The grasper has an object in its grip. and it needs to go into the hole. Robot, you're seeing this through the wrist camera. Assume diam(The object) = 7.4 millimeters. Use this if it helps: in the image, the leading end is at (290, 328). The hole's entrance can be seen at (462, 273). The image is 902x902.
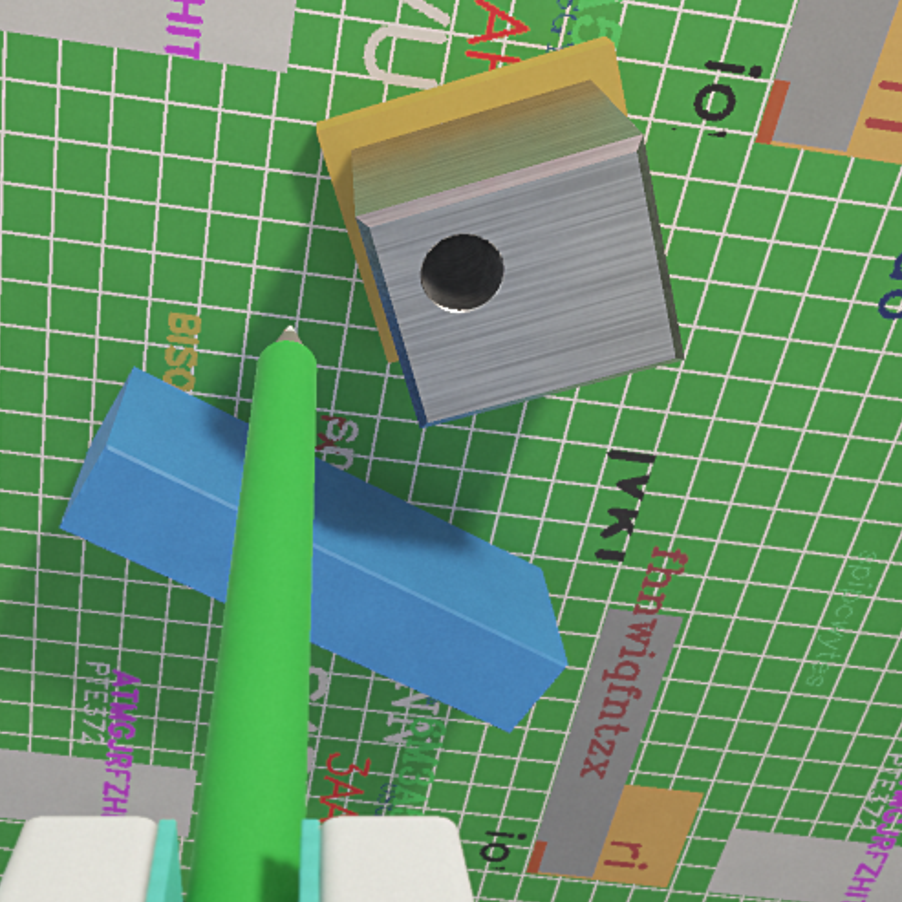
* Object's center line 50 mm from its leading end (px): (272, 549)
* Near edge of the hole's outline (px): (459, 235)
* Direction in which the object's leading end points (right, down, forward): [0.00, -0.43, 0.90]
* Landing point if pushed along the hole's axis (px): (298, 227)
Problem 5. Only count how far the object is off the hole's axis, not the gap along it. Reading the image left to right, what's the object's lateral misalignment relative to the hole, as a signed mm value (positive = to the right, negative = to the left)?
-26.1 mm
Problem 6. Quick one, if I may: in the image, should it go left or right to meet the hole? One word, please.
right
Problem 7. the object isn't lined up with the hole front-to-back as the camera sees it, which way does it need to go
back, away from the camera
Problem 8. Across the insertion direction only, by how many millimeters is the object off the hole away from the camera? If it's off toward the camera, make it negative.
-11.4 mm
